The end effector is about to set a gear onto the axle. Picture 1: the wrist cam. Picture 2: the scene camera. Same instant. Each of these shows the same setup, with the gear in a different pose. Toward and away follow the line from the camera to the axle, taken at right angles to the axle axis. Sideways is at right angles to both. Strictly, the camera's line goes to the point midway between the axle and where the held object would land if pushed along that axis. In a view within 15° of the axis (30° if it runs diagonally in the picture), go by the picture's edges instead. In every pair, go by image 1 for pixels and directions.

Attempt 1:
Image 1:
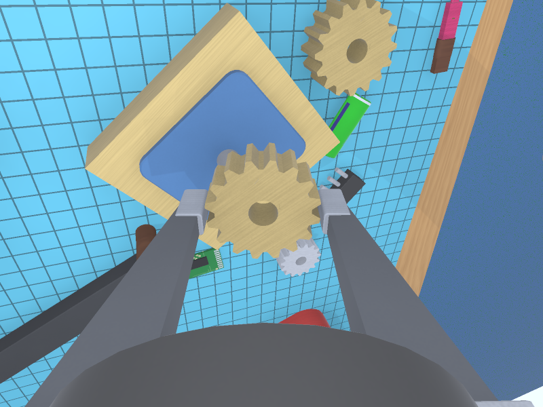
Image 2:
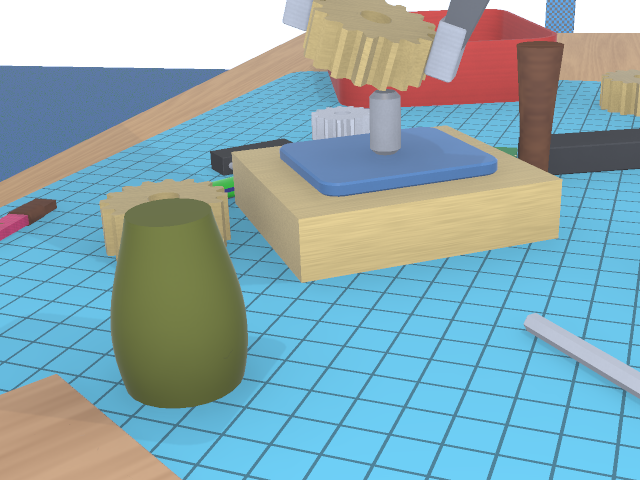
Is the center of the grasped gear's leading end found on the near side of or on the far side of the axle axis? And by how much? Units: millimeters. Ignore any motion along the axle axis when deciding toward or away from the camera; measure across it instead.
Far side, 3.4 mm

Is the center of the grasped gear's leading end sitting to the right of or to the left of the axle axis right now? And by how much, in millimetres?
Right, 7.6 mm

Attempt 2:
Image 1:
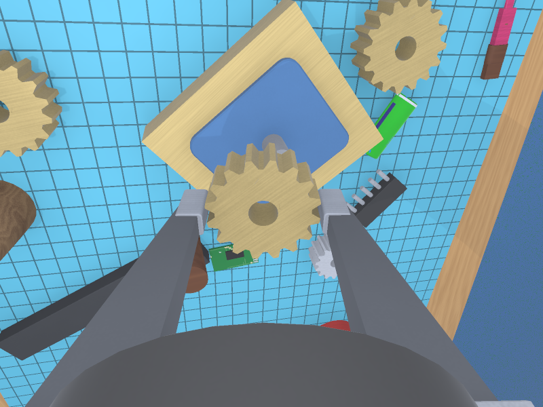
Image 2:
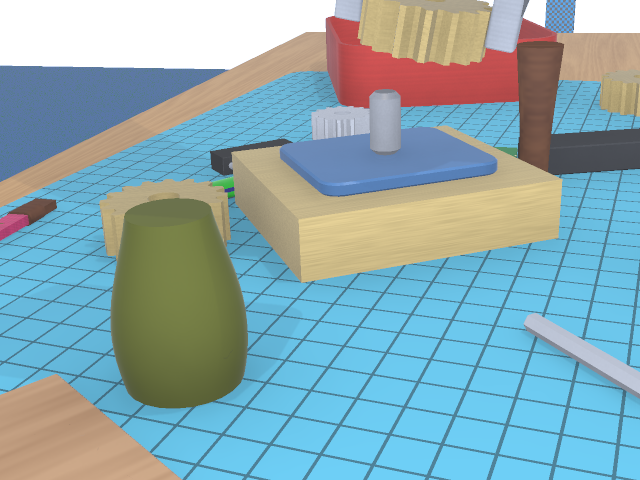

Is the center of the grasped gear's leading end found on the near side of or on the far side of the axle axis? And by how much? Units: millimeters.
Far side, 1.2 mm

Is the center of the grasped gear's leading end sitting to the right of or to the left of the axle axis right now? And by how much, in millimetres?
Left, 13.8 mm

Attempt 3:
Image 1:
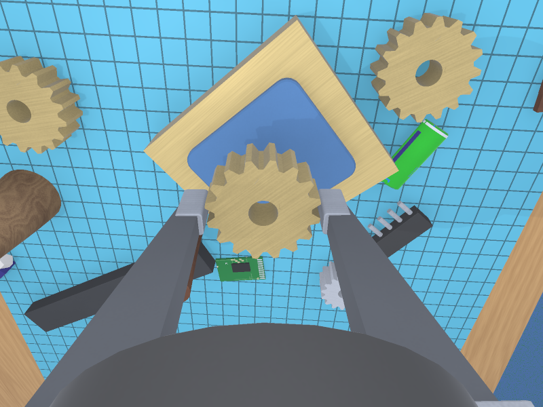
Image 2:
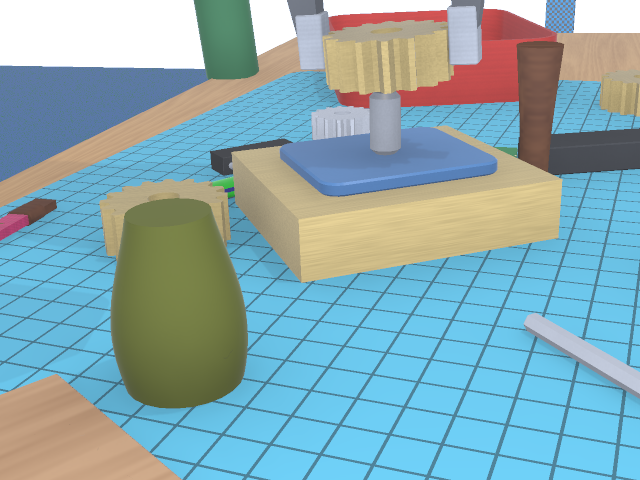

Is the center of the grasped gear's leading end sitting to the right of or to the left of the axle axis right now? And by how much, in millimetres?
Left, 2.0 mm
